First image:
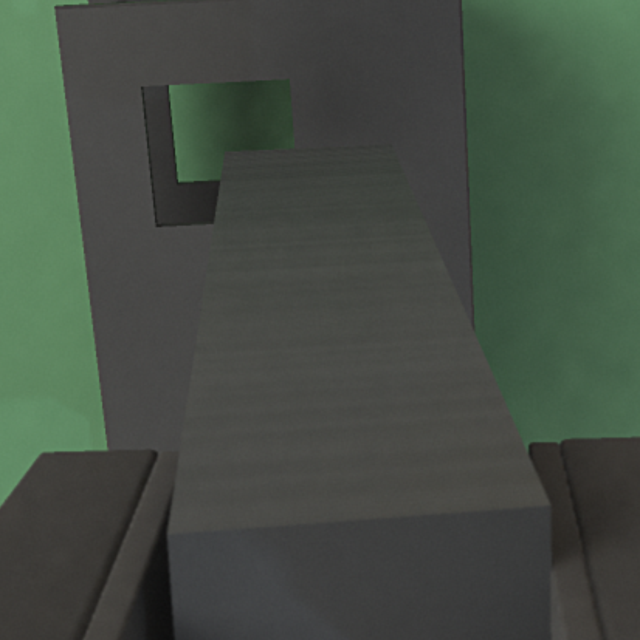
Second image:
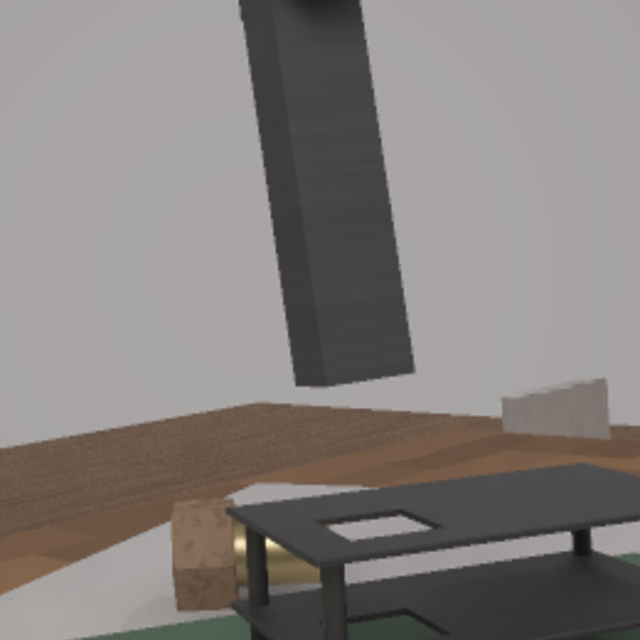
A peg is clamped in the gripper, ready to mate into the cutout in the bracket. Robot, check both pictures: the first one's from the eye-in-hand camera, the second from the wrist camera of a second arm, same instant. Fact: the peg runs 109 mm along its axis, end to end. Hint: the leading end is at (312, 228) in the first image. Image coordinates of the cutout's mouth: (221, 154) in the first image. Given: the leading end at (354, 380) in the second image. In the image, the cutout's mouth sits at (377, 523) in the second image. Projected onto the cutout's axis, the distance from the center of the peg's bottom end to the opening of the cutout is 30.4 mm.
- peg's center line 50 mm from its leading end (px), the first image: (327, 354)
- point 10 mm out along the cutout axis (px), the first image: (214, 172)
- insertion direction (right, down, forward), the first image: [-0.03, -0.28, 0.96]
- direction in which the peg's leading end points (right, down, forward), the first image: [-0.11, -0.21, 0.97]
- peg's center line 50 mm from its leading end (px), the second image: (323, 167)
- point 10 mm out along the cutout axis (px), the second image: (375, 478)
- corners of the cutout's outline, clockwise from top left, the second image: (312, 520), (401, 509), (446, 527), (351, 540)
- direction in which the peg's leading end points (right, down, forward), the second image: [0.14, 0.99, -0.04]
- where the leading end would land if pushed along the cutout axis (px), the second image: (361, 510)
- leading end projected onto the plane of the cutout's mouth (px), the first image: (322, 165)
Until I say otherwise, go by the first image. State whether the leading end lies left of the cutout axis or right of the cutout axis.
right
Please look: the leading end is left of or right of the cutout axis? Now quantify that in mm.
right, 15 mm
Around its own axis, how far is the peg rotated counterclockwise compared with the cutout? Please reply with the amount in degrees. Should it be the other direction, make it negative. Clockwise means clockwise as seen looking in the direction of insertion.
-1
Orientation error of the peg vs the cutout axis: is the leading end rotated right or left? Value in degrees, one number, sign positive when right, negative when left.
-3
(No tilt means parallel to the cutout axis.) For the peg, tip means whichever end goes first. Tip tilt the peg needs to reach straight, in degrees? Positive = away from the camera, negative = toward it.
-5°
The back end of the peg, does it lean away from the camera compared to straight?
No
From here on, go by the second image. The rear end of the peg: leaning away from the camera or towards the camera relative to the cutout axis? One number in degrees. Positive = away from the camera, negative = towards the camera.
3
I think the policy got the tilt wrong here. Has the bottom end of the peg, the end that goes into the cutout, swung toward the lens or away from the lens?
toward
